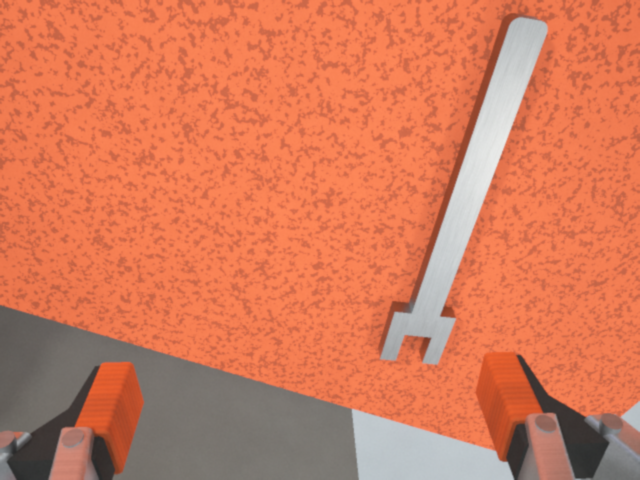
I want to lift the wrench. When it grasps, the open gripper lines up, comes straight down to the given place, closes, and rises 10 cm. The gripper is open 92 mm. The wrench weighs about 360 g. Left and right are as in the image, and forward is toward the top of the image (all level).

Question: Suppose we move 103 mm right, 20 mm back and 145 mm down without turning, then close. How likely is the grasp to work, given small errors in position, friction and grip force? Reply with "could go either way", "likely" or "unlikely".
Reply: could go either way

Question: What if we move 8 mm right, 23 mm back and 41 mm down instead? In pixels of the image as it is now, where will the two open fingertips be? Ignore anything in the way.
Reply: (201, 338) and (456, 331)

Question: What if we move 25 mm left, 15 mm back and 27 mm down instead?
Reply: (92, 350) and (374, 343)
